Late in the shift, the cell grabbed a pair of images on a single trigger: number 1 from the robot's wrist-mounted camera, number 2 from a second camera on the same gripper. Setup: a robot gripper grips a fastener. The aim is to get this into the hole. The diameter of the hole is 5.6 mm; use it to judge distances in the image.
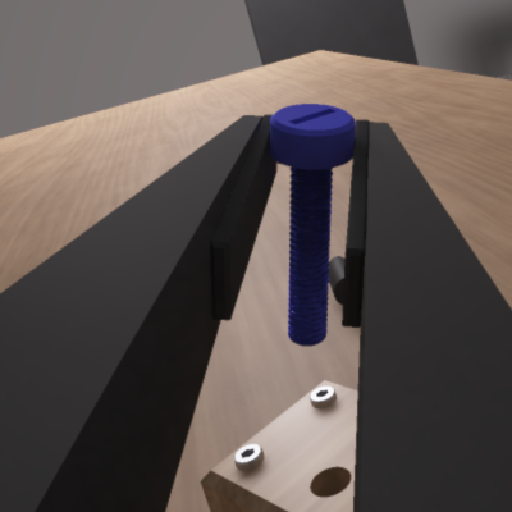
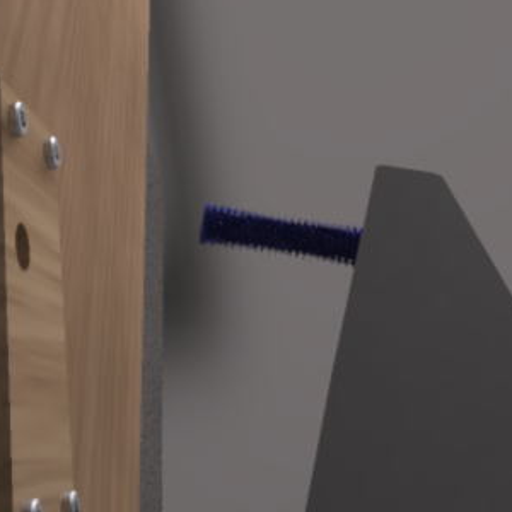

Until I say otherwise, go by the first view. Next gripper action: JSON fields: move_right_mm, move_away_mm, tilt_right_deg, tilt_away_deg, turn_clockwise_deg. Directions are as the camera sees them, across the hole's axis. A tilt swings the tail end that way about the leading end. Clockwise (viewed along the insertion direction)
{"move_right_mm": -2.4, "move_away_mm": -1.0, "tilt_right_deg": -14, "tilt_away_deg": 13, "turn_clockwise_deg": 0}
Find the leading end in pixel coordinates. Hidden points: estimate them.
(307, 334)
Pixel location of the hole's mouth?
(330, 481)
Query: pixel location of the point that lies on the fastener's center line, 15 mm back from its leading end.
(310, 230)
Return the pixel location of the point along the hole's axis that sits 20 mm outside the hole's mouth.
(290, 346)
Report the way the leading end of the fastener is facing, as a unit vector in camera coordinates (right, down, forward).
[-0.05, 0.93, 0.37]
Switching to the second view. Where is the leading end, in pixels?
(203, 223)
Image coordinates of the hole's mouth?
(22, 247)
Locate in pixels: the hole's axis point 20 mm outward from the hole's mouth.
(198, 215)
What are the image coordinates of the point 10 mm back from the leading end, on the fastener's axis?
(287, 236)
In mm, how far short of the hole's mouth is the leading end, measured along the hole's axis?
20 mm
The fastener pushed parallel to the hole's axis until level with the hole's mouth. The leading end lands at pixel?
(29, 255)
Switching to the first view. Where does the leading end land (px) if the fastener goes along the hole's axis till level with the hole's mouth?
(346, 470)
